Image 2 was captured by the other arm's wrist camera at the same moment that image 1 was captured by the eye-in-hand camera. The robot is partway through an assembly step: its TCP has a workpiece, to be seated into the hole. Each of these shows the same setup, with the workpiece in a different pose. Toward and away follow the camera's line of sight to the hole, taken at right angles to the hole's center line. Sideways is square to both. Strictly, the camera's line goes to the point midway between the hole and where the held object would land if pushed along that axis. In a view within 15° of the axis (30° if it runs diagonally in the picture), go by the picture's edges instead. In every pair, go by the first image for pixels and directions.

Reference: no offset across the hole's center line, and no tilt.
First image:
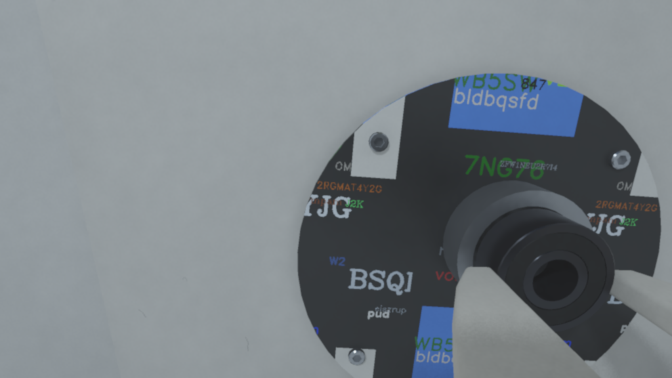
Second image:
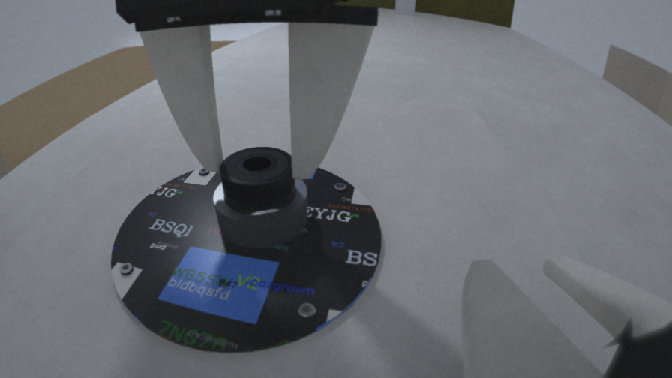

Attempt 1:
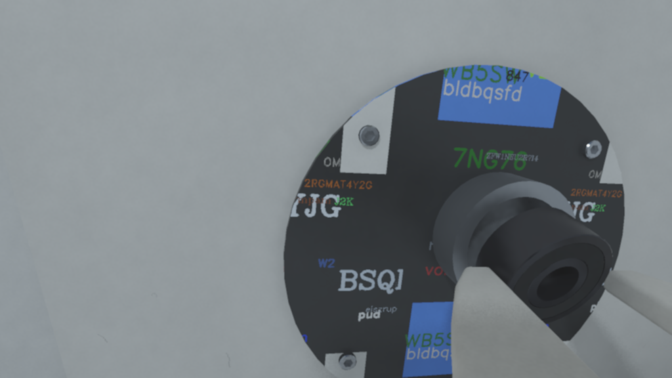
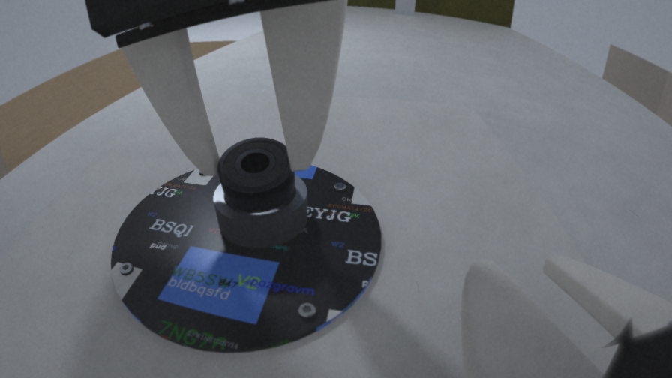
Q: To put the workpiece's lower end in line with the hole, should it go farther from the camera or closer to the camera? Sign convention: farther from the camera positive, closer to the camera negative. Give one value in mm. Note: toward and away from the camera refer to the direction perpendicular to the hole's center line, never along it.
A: +0.3
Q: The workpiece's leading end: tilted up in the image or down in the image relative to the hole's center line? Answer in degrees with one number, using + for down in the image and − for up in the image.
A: -12
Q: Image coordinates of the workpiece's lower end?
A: (525, 253)
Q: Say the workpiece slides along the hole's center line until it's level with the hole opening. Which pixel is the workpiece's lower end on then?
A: (516, 247)

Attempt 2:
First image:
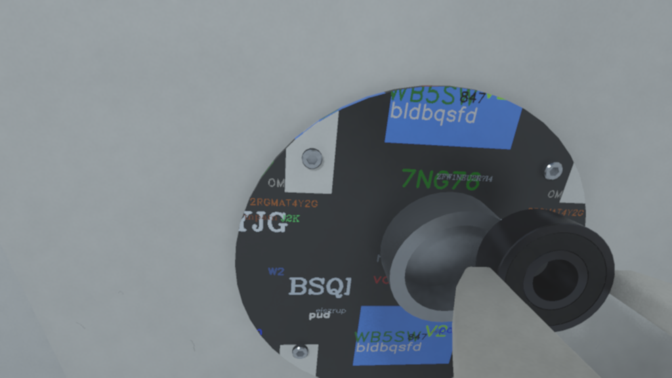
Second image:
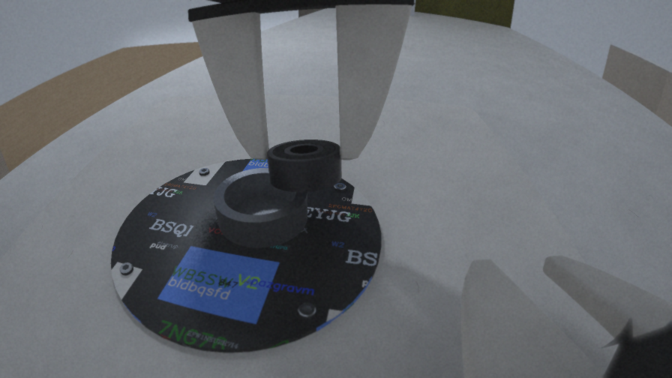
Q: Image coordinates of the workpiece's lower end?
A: (528, 259)
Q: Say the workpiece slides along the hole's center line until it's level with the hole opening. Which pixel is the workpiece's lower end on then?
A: (519, 250)

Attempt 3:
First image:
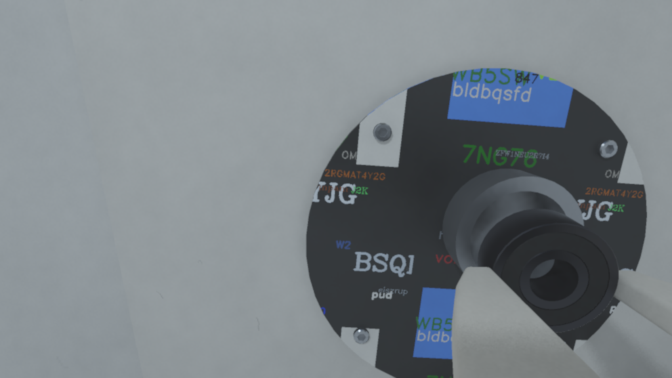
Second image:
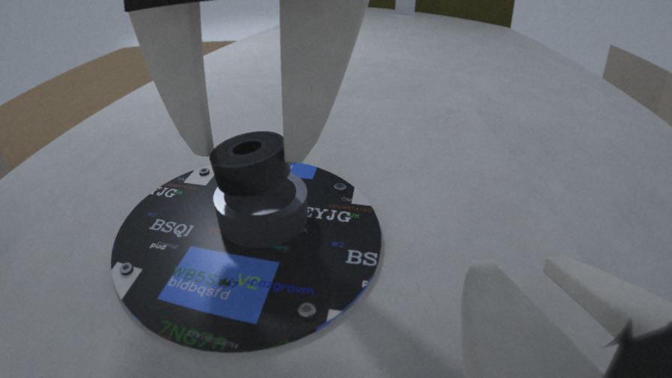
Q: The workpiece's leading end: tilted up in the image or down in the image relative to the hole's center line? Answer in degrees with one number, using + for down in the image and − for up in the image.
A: -4
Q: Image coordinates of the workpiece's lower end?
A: (532, 259)
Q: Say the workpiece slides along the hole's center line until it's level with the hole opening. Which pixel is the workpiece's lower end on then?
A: (515, 246)

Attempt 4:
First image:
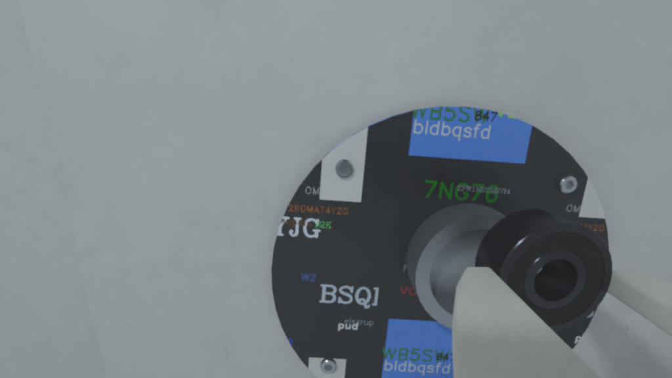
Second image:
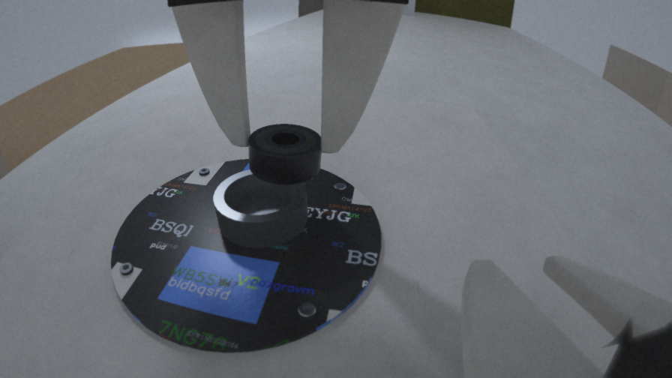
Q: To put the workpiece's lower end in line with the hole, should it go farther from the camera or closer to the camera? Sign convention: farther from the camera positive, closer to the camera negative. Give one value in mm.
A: -0.6
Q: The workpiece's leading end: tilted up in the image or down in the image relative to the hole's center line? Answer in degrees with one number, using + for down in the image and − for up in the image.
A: +2
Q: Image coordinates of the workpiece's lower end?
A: (526, 259)
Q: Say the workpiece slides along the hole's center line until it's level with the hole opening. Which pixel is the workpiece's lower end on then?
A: (511, 248)

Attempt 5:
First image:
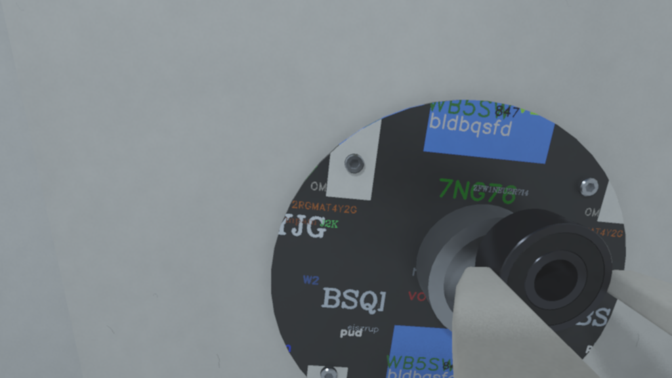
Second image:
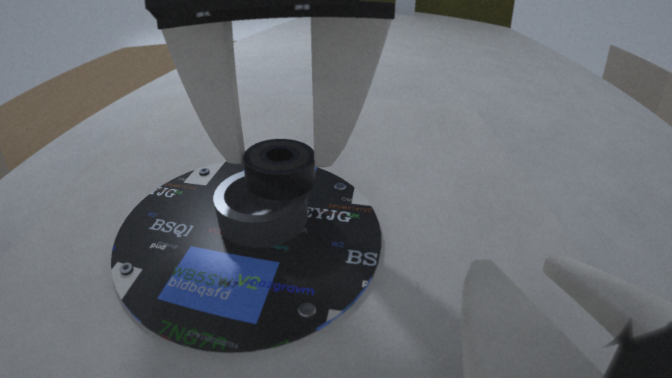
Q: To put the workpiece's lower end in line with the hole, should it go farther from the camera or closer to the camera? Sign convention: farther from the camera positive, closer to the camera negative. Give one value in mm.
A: -0.6
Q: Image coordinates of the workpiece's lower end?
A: (526, 259)
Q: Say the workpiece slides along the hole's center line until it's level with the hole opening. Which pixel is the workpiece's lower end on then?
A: (523, 257)
